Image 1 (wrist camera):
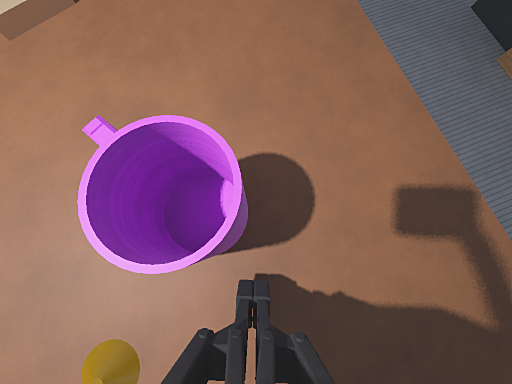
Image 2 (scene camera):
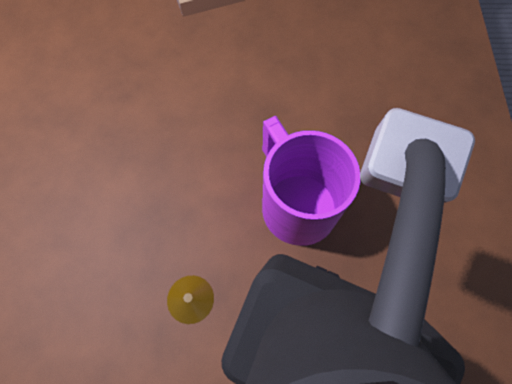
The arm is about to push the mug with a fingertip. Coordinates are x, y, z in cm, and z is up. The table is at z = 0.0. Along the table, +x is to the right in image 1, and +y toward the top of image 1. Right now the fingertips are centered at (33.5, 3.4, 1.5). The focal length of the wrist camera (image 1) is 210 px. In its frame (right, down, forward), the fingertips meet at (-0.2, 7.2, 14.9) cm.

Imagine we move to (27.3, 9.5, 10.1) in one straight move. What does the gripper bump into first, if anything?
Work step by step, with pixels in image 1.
Path of the gripper's tip: (253, 294) to (84, 175)
Height above the table: 1.5 cm to 10.1 cm
After 3.4 cm, a finger hits the mug at (209, 256).
Answer: The mug

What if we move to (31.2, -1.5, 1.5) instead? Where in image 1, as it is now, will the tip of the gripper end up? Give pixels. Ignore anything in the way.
(217, 375)
